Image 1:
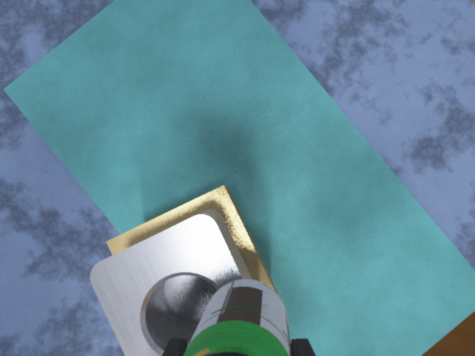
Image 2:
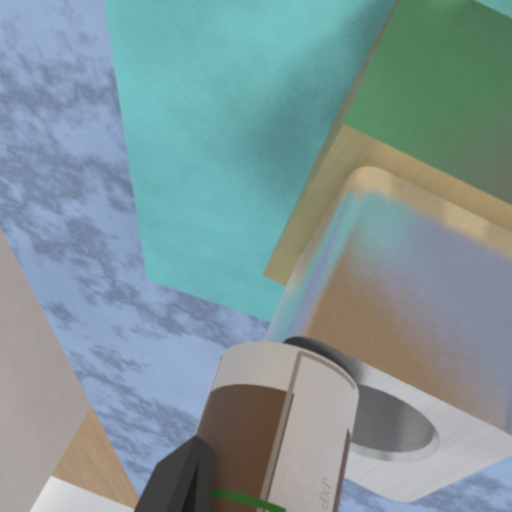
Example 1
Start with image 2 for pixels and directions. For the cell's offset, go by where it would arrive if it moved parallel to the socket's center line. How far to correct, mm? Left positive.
-19.9 mm
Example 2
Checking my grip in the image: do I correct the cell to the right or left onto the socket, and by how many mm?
Right, 19.9 mm
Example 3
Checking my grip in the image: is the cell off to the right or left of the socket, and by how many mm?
Left, 19.9 mm
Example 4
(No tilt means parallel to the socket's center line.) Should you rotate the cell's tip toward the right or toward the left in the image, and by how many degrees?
Toward the right, 5°
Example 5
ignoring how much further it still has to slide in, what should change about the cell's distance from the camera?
make it farther
